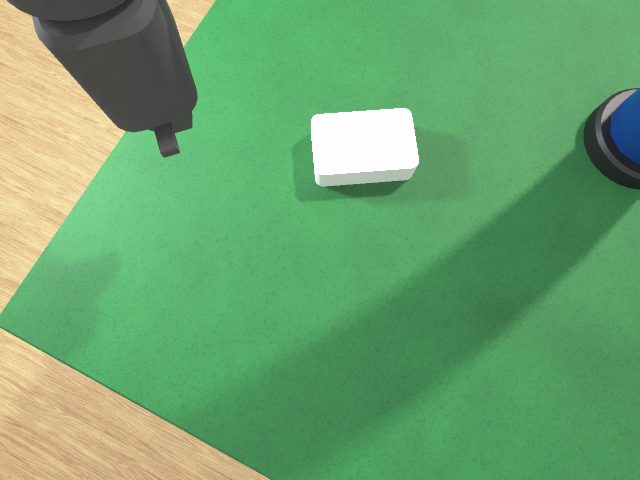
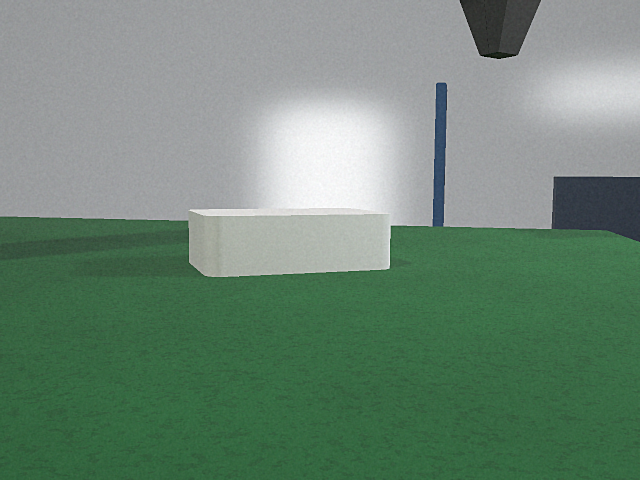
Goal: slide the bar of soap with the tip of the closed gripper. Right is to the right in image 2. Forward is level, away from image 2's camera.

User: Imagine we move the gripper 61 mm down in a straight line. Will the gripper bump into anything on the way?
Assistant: No.
